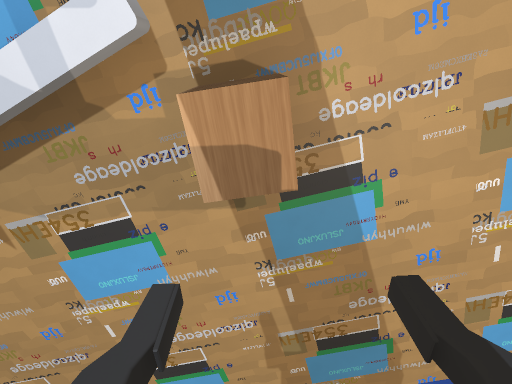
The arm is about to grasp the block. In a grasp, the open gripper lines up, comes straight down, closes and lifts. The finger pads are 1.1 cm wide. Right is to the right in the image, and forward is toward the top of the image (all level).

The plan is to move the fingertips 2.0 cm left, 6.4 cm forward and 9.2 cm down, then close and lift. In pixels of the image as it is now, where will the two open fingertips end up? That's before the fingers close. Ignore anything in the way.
(172, 101) and (310, 96)

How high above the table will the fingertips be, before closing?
2.2 cm

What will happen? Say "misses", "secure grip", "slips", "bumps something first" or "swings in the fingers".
secure grip
